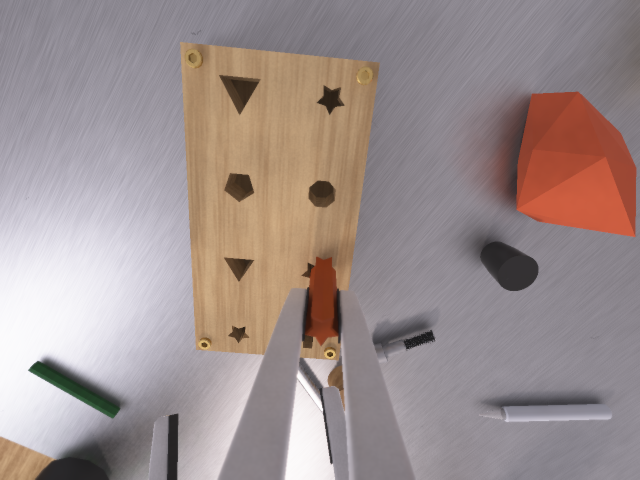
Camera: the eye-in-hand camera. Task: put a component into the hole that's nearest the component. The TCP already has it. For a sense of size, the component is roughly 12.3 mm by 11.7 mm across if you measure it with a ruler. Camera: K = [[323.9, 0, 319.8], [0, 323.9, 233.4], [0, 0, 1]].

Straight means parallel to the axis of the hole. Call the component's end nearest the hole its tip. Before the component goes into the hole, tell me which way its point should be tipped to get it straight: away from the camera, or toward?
Toward
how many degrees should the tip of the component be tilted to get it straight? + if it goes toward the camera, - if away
+4°
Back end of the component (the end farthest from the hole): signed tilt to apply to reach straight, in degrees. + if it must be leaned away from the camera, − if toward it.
4°
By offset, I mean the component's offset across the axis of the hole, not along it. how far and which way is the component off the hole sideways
4.5 mm right
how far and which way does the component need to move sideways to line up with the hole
4.5 mm left
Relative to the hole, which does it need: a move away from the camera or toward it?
away
